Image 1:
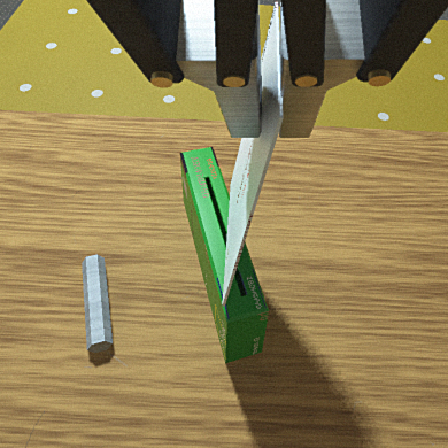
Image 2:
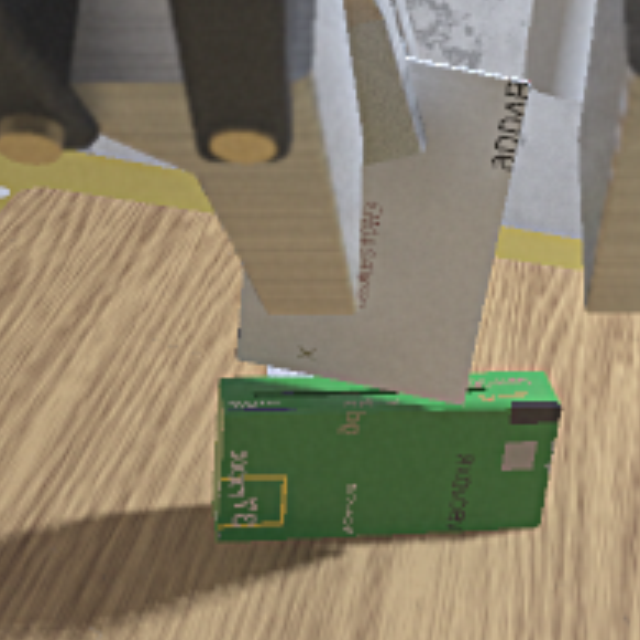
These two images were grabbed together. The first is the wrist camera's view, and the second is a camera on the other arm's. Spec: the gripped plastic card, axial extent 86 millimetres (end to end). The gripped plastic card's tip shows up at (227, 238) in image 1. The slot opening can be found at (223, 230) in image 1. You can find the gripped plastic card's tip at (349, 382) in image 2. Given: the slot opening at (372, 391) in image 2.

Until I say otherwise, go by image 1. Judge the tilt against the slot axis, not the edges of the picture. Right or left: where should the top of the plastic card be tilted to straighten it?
left

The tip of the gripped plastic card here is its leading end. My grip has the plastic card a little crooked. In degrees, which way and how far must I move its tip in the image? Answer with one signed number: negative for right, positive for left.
-8°

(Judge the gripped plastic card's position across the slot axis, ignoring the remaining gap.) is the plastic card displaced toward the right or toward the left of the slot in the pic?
toward the right

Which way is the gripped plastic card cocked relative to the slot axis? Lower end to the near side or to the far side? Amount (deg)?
near side, 2 degrees

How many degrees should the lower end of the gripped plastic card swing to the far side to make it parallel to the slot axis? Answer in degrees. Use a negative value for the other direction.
2

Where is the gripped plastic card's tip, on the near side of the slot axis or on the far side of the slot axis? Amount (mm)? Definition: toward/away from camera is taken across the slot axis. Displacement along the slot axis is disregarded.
near side, 5.4 mm

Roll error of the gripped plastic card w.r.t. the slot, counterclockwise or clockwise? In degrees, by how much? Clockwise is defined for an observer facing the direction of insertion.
clockwise, 19 degrees

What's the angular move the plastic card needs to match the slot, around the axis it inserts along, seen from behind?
19 degrees counterclockwise
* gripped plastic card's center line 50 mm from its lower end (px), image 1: (252, 145)
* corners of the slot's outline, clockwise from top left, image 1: (205, 178), (209, 177), (246, 292), (241, 294)
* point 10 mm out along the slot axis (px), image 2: (376, 355)
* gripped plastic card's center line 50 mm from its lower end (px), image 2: (375, 205)
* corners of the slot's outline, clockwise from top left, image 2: (256, 391), (481, 386), (483, 391), (257, 396)
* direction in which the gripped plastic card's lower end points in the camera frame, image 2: [-0.14, 0.80, 0.58]
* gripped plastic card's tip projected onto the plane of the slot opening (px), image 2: (348, 392)
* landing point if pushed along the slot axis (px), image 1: (227, 242)
